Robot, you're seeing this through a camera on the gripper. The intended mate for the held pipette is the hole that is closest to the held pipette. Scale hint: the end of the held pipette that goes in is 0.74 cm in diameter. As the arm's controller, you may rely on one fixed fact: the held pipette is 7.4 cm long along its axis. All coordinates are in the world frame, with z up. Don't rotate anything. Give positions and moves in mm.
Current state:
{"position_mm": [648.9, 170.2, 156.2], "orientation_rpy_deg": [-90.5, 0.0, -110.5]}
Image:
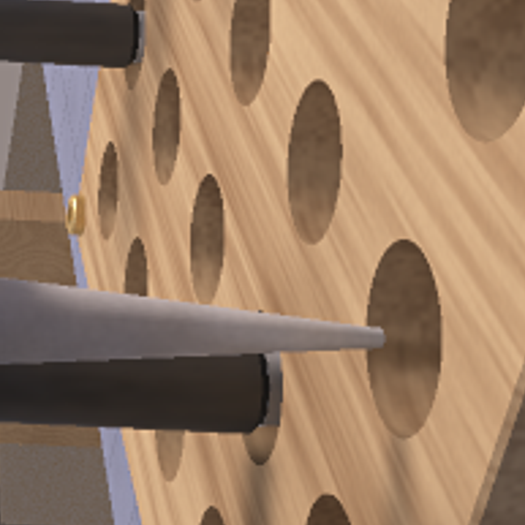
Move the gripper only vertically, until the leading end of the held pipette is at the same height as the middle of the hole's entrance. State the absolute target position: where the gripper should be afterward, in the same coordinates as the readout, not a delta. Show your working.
Now at [648.9, 170.2, 156.2]
Move by [0.0, 0.0, -1.2]
x: 648.9 + 0.0 = 648.9
y: 170.2 + 0.0 = 170.2
z: 156.2 - 1.2 = 155.0
Final answer: [648.9, 170.2, 155.0]
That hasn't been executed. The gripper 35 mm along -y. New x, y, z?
[648.9, 135.2, 156.2]
